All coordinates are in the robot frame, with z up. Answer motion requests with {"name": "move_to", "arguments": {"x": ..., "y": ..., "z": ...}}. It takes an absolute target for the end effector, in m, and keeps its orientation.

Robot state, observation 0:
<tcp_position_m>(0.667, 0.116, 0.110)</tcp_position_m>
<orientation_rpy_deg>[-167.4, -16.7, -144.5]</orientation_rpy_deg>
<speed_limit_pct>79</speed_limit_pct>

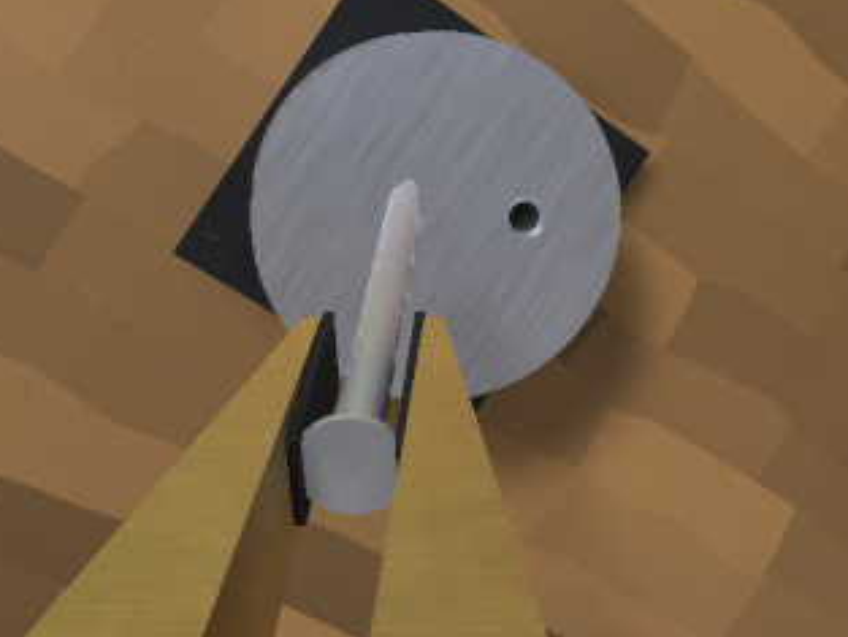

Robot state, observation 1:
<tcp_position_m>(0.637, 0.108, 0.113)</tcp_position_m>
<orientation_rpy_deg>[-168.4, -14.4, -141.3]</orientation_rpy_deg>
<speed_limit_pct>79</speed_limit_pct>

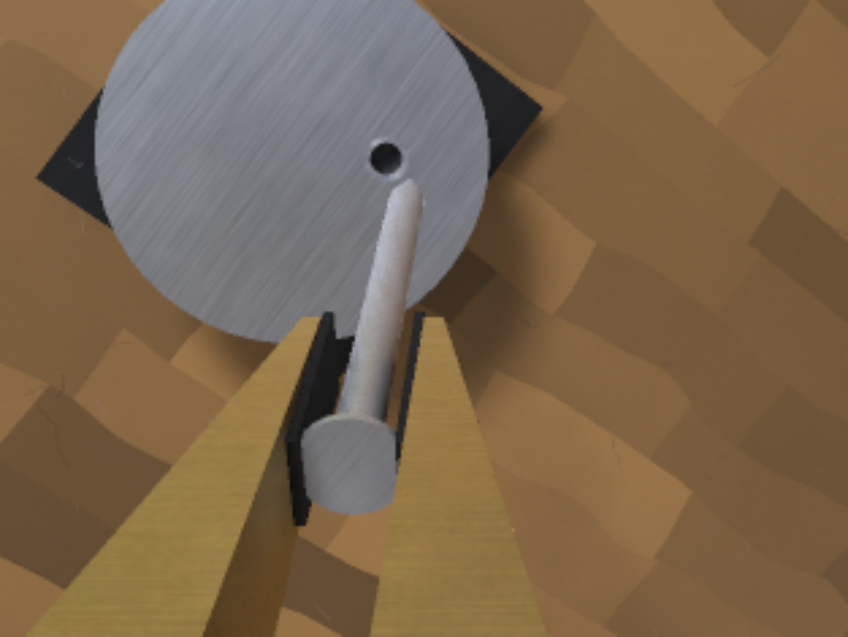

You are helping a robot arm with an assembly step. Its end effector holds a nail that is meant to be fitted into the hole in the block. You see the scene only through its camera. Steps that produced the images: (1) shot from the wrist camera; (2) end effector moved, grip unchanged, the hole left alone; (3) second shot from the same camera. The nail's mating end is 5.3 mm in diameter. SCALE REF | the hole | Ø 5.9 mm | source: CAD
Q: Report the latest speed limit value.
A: 79%
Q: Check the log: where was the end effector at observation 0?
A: (0.667, 0.116, 0.110)
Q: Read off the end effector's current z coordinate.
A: 0.113 m
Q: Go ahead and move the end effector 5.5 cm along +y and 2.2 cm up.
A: {"name": "move_to", "arguments": {"x": 0.637, "y": 0.163, "z": 0.135}}
